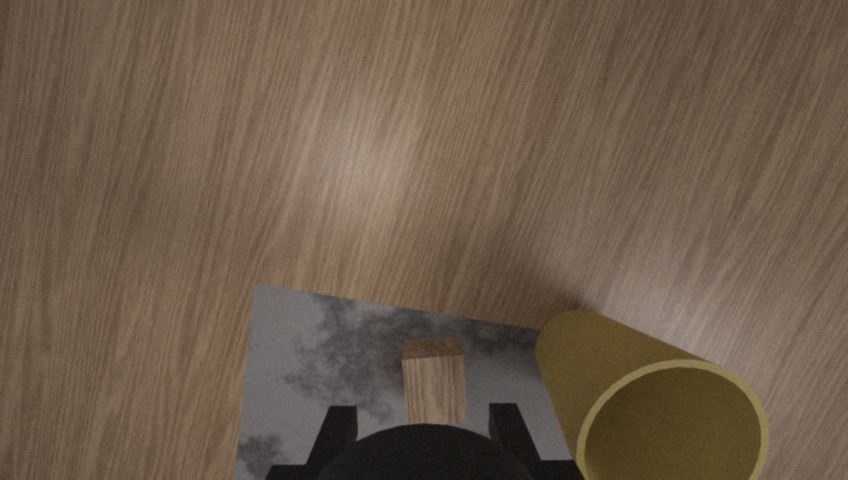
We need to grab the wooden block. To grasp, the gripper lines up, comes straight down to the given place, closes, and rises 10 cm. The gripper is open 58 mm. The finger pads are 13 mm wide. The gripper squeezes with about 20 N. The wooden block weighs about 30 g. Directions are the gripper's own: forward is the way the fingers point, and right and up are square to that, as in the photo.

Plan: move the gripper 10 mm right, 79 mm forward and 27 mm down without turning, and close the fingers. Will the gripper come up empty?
No.

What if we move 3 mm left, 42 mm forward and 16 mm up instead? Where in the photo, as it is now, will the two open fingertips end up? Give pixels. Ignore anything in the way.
(365, 342) and (469, 341)

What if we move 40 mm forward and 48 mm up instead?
(367, 288) and (475, 286)

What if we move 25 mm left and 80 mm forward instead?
(341, 340) and (427, 339)

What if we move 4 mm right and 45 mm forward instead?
(378, 366) and (480, 364)

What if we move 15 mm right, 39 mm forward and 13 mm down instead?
(398, 392) and (501, 391)
